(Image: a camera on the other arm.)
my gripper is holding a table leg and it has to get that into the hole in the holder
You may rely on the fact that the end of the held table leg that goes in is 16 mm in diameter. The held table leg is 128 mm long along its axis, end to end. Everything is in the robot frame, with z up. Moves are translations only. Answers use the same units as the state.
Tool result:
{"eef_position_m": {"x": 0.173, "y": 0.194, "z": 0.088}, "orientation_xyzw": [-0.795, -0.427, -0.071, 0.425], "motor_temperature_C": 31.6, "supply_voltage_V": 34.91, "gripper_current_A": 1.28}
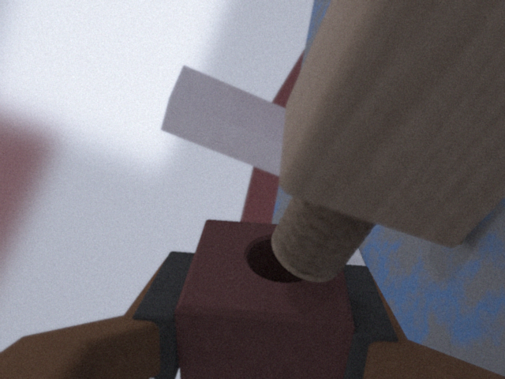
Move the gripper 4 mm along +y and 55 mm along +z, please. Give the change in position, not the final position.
{"x": 0.000, "y": 0.004, "z": 0.055}
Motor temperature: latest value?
31.6 C
